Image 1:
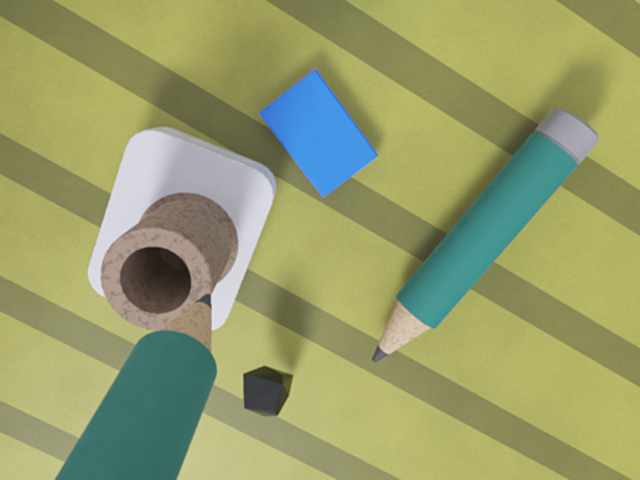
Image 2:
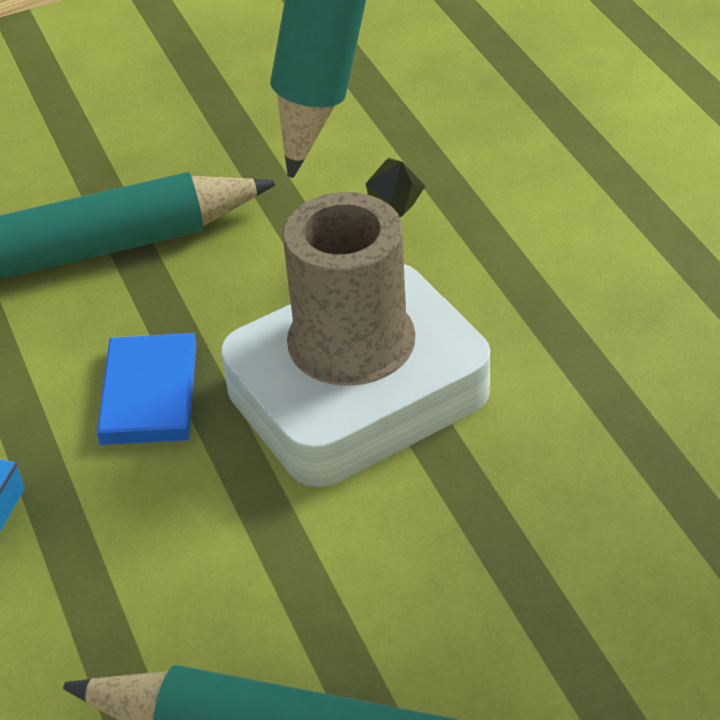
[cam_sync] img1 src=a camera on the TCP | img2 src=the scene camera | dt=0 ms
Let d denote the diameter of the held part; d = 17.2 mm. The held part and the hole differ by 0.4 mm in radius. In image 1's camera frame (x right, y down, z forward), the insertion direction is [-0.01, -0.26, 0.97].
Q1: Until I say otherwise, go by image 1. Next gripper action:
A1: Tilt the held part's tail end 7° right and 15° up in the image, pivoting on its leading end. Shift the held part 15 mm left and 1 mm up in the image. Then push it straight in.
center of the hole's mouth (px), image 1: (155, 280)
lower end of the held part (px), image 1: (208, 296)
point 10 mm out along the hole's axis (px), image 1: (143, 294)
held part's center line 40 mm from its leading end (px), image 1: (141, 432)
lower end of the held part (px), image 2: (291, 175)
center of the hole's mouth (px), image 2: (342, 229)
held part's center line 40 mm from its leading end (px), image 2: (321, 18)
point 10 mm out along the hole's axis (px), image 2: (339, 195)
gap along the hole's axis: 9 mm
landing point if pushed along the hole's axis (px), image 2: (294, 205)
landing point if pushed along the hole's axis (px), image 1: (214, 283)
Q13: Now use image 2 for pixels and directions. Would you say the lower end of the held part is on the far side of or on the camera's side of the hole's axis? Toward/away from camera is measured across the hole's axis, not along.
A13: far side
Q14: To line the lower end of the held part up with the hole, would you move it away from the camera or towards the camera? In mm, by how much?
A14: towards, 10 mm
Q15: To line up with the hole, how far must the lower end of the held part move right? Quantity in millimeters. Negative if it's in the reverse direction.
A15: 11
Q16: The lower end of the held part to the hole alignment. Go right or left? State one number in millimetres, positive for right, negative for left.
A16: 11
